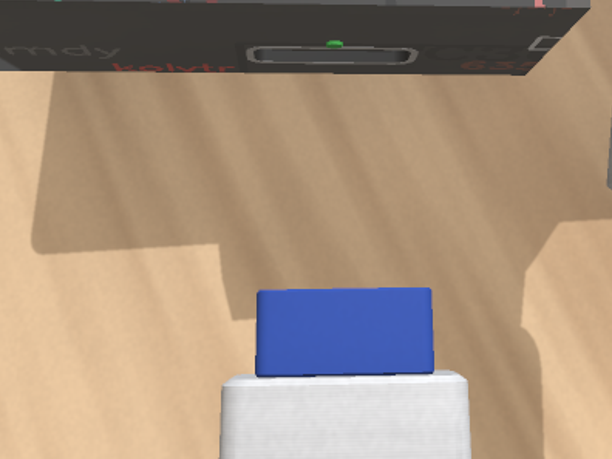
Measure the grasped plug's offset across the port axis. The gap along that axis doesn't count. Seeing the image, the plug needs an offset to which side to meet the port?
The left
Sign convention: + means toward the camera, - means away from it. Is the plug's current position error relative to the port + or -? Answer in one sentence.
The error is +.
